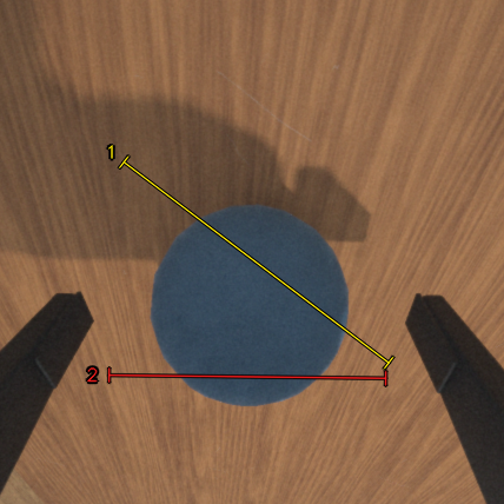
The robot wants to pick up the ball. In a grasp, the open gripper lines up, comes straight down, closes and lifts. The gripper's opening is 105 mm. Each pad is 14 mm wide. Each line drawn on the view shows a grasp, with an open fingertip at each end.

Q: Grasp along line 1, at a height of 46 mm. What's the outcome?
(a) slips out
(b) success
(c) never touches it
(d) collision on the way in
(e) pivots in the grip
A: a
